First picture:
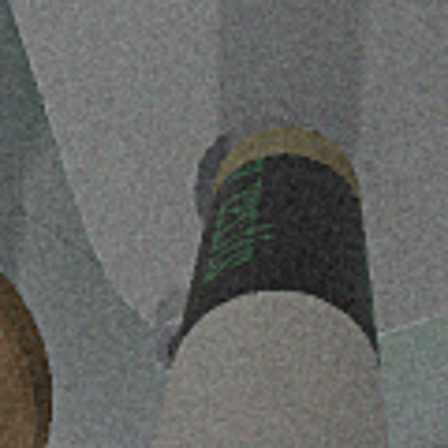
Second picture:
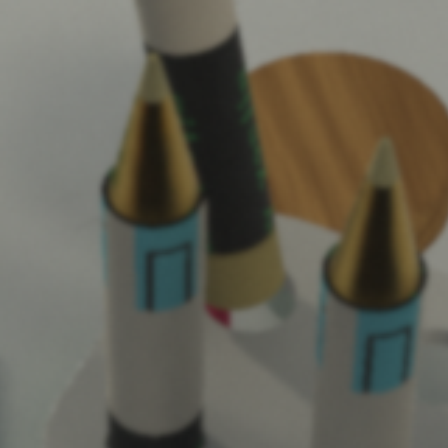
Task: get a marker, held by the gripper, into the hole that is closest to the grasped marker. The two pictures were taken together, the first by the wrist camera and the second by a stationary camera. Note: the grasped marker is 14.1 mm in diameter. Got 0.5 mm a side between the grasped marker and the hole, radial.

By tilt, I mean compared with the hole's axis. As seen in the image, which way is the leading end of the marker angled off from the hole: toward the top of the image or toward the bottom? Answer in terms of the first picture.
top
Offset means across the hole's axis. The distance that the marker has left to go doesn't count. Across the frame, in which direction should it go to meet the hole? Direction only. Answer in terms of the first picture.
left
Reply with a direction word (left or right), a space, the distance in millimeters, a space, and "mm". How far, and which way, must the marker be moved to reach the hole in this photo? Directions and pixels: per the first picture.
left 1.7 mm
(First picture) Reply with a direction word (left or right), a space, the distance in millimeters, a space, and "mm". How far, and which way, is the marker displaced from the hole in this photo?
right 1.7 mm
